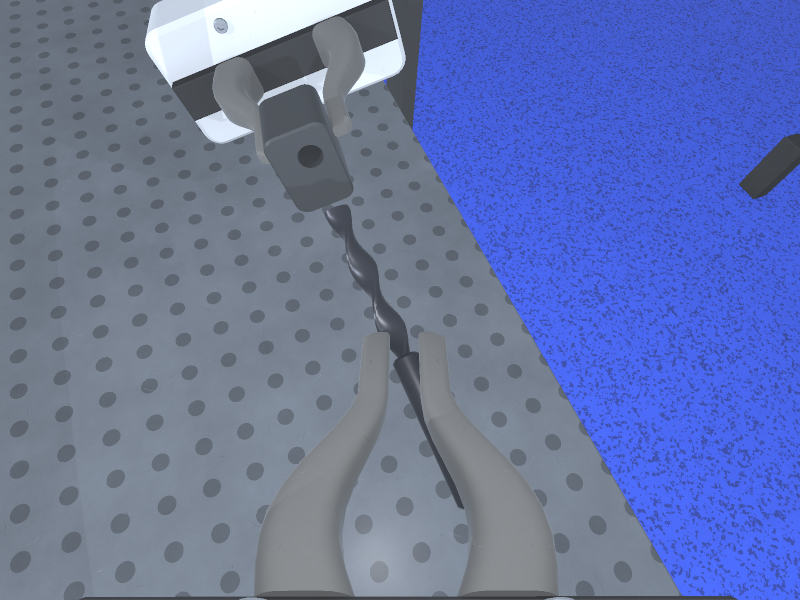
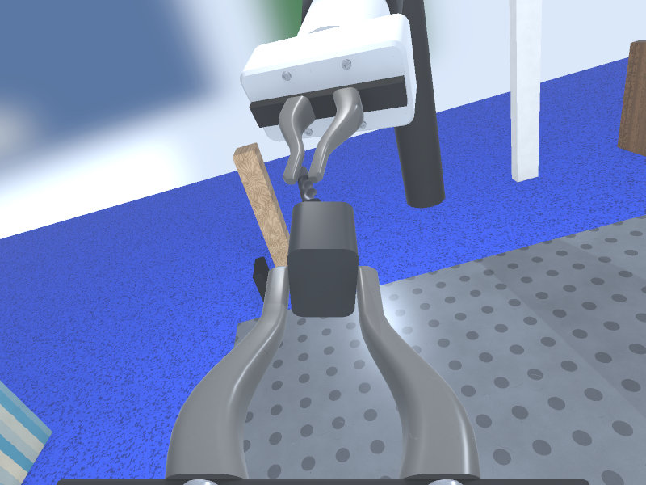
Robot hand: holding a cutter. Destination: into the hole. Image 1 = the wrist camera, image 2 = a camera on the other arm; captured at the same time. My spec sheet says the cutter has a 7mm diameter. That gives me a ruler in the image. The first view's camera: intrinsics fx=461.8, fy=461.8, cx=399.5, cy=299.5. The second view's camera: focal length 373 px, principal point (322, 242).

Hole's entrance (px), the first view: (310, 156)
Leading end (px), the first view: (336, 209)
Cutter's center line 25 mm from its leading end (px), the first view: (373, 289)
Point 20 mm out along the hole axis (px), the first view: (320, 200)
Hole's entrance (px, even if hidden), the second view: (317, 224)
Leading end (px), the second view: (311, 203)
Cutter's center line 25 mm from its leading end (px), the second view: (307, 190)
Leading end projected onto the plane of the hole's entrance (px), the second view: (310, 236)
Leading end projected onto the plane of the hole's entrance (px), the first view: (325, 167)

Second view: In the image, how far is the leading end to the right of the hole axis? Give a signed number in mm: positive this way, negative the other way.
-2.3

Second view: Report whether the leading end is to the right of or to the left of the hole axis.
Left

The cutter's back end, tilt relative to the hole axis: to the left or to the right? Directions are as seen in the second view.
Left

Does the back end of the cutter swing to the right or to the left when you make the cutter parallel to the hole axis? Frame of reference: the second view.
Right

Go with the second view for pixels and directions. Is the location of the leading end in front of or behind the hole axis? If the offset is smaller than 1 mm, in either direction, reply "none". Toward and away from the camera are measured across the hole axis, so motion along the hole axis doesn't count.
Behind

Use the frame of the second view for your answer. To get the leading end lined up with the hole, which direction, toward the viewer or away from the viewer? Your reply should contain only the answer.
Toward

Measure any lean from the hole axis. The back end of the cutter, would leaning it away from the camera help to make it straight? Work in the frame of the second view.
No

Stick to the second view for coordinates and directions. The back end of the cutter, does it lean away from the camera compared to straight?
Yes

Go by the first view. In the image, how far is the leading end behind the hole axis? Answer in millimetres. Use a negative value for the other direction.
4.5

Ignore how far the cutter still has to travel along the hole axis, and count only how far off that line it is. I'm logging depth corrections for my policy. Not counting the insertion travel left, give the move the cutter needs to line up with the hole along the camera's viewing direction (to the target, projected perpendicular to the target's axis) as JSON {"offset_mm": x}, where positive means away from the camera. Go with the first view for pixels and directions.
{"offset_mm": -4.5}

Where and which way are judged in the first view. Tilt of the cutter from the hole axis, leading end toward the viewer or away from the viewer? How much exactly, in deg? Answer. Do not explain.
20° toward
